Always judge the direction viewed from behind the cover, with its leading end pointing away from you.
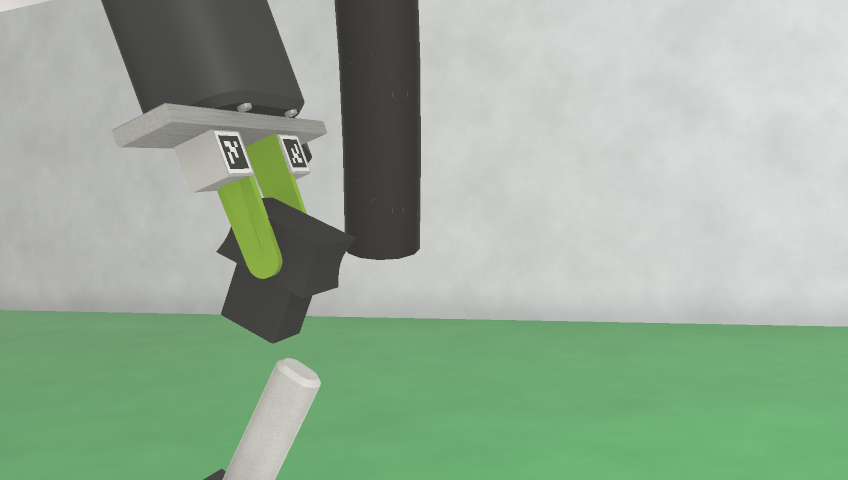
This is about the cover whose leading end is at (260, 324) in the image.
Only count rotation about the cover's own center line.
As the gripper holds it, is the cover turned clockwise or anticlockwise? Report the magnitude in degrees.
clockwise, 5 deg
